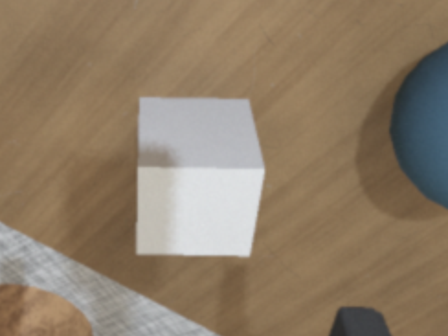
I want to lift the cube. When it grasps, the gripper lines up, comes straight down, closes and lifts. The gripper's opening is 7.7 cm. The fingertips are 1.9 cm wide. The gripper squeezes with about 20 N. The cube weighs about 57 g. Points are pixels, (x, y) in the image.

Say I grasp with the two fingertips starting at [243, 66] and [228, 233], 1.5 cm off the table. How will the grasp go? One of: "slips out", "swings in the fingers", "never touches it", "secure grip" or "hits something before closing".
secure grip
